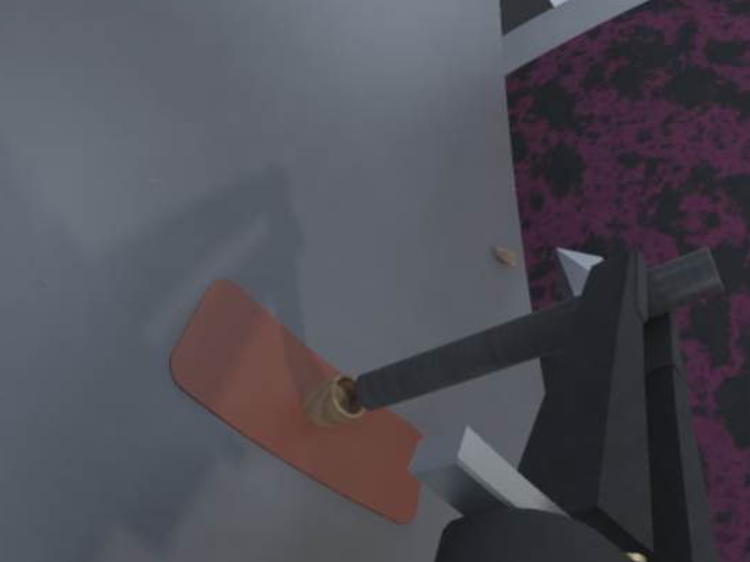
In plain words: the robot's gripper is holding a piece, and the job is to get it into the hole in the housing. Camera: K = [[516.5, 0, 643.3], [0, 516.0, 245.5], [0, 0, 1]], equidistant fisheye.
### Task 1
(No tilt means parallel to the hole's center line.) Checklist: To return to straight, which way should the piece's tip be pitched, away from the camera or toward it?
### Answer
The tip should be pitched 6° away from the camera.
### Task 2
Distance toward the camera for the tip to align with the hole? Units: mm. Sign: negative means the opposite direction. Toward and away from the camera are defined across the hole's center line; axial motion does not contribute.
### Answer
-2
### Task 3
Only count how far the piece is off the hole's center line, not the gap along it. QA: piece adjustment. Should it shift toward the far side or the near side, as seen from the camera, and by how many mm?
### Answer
Far side, 2 mm
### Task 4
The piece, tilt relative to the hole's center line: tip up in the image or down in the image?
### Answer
Up
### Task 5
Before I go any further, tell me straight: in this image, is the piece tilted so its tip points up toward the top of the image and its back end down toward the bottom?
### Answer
Yes
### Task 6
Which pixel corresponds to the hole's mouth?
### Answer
(349, 395)
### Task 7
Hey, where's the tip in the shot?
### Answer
(367, 392)
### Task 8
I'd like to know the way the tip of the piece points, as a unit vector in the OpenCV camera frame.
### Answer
[-0.93, 0.36, 0.10]
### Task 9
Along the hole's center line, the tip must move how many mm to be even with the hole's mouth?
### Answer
13 mm
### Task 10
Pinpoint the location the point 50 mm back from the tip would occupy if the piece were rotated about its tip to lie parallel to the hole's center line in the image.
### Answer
(462, 354)
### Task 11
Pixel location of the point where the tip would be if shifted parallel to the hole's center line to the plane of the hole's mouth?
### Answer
(347, 400)
